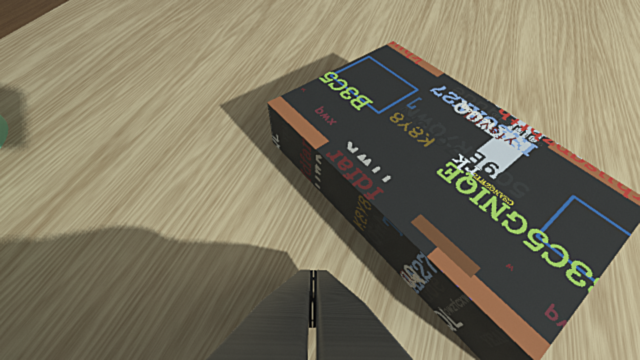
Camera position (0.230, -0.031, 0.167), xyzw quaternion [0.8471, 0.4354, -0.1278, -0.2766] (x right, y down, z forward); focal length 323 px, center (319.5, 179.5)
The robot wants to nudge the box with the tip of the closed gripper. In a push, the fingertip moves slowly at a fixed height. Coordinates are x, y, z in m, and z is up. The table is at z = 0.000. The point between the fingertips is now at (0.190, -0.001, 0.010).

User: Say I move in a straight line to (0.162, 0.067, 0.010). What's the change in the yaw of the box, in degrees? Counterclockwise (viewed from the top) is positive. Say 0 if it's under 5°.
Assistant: -11

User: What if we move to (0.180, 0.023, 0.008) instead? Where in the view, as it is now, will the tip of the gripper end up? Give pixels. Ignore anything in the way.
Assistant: (339, 243)

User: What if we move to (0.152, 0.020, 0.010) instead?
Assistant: (306, 206)
